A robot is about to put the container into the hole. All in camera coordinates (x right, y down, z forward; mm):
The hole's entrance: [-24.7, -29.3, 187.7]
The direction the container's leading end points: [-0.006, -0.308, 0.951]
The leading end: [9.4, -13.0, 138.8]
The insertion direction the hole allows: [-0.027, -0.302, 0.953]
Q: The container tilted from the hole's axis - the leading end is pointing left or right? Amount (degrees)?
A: Right, 1°
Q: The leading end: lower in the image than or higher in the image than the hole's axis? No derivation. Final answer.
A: Lower
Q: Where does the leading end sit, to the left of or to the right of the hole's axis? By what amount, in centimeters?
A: Right, 3.26 cm
